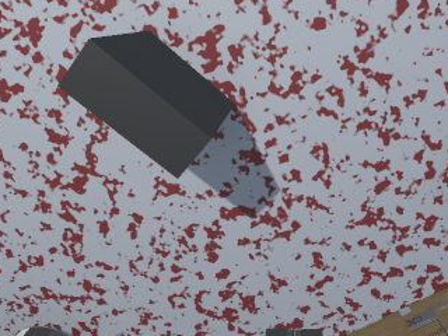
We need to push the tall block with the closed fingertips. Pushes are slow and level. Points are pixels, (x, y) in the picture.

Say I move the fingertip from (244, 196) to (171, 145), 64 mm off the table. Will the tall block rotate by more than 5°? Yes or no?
Yes
